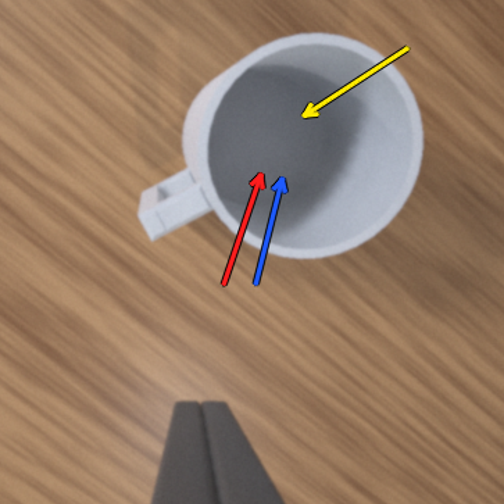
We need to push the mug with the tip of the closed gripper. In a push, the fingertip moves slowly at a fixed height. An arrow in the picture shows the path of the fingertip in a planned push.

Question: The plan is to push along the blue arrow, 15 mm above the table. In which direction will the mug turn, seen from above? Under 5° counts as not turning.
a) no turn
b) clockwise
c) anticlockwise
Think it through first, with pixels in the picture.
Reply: The push goes from (256, 283) to (282, 179).
In the picture, it goes mostly up.
The center of mass is at (261, 149). Projected to the push's height, it's at (249, 146).
The push's line passes right of the center of mass.
Pushing up, right of the center of mass, turns it counterclockwise.
Answer: c
